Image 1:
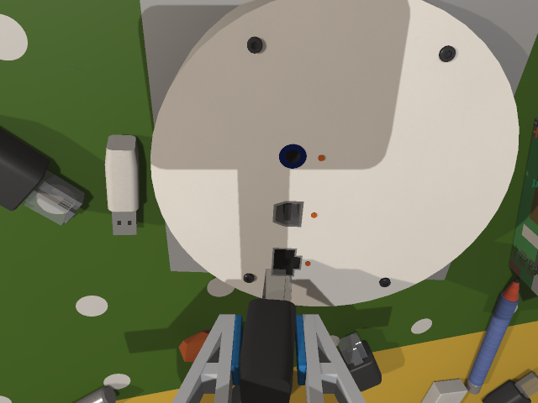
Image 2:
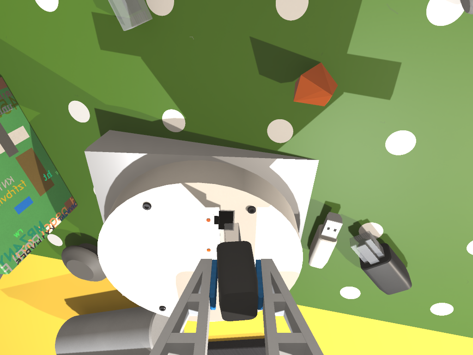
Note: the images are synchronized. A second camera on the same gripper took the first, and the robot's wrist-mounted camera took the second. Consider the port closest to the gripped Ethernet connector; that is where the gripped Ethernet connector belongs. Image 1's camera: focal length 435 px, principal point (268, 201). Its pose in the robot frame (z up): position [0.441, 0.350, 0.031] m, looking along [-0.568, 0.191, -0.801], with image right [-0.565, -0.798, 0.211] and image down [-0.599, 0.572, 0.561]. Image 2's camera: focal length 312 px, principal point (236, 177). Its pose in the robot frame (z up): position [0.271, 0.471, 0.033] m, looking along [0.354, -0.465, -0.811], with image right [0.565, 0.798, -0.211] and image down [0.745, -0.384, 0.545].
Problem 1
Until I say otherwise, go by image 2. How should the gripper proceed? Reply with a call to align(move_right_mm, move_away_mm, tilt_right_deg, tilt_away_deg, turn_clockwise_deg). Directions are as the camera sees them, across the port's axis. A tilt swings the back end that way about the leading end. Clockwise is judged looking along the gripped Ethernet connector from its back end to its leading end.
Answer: align(-2.9, 0.4, -5, 3, 3)
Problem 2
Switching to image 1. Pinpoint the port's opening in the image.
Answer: (283, 262)
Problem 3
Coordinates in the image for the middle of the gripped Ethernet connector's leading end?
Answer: (275, 280)
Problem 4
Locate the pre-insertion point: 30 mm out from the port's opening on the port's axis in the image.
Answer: (286, 331)
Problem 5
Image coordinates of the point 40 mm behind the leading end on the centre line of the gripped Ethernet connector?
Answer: (264, 393)
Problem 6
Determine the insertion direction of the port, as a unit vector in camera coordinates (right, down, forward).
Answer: [0.00, -0.57, 0.82]
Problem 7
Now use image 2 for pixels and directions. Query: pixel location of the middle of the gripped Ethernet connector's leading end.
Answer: (231, 232)
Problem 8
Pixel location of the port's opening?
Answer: (225, 220)
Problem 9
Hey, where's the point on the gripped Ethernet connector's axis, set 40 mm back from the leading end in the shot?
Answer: (239, 306)
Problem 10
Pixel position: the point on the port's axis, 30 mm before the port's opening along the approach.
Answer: (223, 269)
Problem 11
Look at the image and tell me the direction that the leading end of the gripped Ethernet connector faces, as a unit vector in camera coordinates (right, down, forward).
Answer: [-0.09, -0.52, 0.85]
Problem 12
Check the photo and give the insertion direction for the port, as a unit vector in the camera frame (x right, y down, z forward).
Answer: [0.00, -0.57, 0.82]
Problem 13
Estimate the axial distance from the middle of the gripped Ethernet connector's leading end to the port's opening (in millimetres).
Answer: 9 mm
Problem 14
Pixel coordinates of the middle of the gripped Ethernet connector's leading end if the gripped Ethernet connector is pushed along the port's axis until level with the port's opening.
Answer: (231, 220)
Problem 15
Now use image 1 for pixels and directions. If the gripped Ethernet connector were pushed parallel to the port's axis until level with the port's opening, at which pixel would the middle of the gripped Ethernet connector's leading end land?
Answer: (275, 263)
